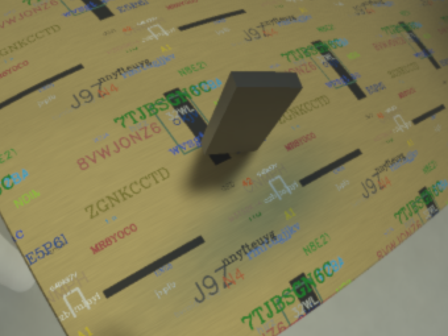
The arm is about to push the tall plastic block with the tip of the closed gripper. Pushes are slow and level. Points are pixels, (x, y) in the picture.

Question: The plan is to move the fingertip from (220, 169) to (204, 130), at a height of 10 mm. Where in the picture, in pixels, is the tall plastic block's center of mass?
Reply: (246, 116)

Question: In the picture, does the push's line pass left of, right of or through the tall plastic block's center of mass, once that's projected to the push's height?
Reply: Left of it

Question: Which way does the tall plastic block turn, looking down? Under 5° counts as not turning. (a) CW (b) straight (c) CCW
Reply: a
